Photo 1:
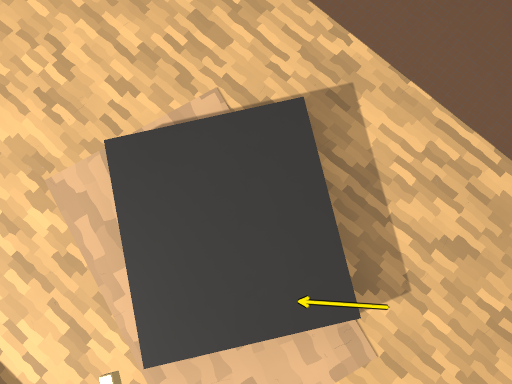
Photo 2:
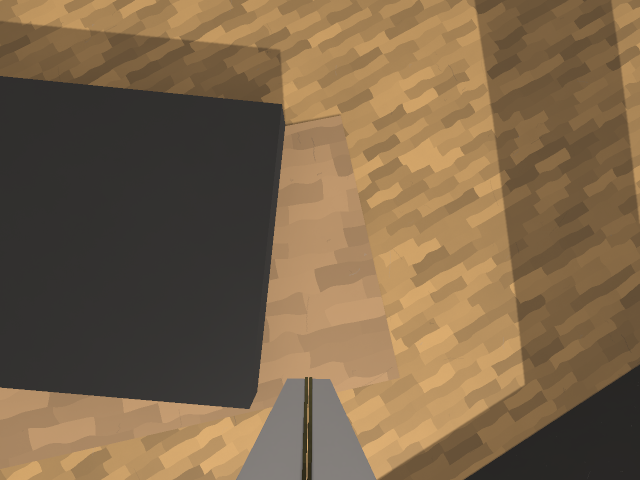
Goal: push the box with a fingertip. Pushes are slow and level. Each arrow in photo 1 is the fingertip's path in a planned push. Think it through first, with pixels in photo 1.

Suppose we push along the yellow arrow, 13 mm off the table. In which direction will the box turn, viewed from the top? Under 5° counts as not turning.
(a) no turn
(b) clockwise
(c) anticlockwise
Center of mass: (228, 228)
Path: (386, 307) to (299, 301)
Looking along the push, its line passes 66 mm left of the center of mass.
Pushing on the left turns it clockwise.
Answer: b
